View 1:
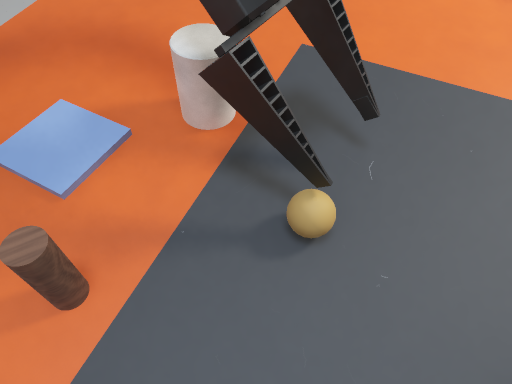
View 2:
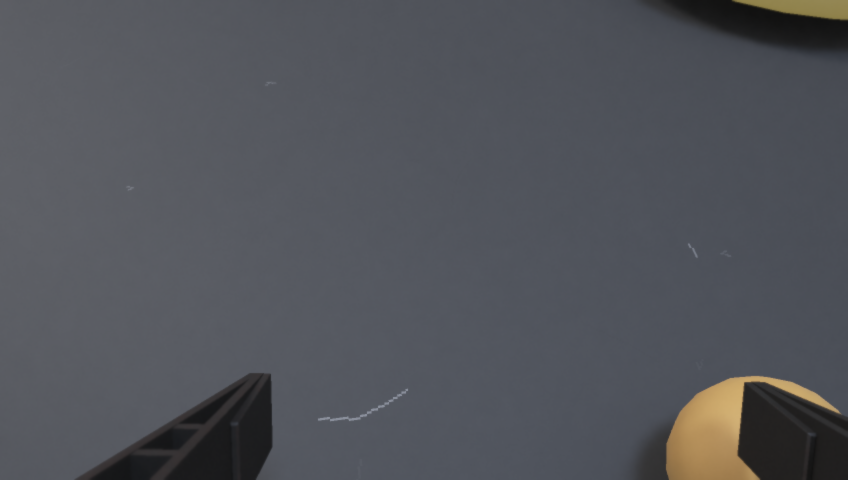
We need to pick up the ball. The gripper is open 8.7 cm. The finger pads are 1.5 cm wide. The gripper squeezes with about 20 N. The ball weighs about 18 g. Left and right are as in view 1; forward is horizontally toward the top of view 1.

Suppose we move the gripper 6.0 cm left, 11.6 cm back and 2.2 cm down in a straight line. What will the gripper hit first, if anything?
The ball
